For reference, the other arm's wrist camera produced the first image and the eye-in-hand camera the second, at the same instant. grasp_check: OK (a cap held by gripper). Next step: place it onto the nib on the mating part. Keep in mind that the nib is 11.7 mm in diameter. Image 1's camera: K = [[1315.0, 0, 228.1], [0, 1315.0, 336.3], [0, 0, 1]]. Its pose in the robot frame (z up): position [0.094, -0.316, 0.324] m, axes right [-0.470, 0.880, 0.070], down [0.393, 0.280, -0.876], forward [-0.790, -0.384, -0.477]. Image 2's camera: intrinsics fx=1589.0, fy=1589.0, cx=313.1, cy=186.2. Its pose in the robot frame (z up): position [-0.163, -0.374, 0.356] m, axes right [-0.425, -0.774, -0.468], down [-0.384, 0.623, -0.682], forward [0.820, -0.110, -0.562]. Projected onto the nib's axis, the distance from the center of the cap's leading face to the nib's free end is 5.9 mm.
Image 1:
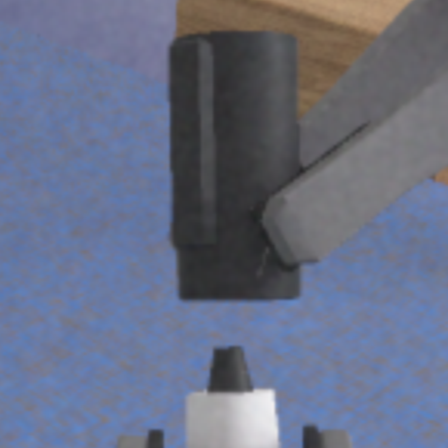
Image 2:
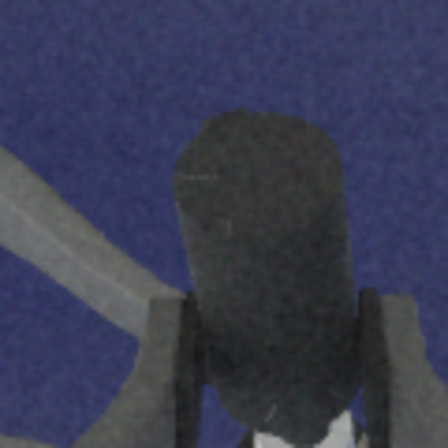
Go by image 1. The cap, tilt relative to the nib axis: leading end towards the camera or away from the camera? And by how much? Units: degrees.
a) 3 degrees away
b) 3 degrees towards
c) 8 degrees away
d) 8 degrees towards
a
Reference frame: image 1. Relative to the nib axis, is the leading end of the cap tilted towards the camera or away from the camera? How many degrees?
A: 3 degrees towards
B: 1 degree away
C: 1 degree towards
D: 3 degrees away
D
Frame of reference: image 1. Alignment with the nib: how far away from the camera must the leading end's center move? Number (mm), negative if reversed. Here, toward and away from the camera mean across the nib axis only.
0
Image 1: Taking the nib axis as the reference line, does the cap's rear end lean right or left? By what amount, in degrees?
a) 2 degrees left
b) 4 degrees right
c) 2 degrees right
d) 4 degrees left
c
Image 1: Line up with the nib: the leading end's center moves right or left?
Left
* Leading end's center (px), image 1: [239, 298]
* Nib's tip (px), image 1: [228, 347]
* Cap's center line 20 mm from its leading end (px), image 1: [236, 134]
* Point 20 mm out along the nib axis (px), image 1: [220, 184]
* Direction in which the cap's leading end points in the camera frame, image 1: [0.02, 1.00, 0.07]
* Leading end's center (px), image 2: [288, 375]
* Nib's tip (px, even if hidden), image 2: [302, 397]
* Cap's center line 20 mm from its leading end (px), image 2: [269, 253]
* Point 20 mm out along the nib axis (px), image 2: [296, 281]
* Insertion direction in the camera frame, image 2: [0.02, 0.66, 0.75]
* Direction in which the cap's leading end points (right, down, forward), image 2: [0.08, 0.66, 0.75]
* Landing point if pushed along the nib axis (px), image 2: [290, 407]
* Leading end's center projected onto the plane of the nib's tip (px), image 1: [241, 346]
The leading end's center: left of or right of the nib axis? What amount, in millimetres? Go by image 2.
1 mm left
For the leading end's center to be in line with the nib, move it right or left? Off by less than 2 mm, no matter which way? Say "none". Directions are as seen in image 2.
none
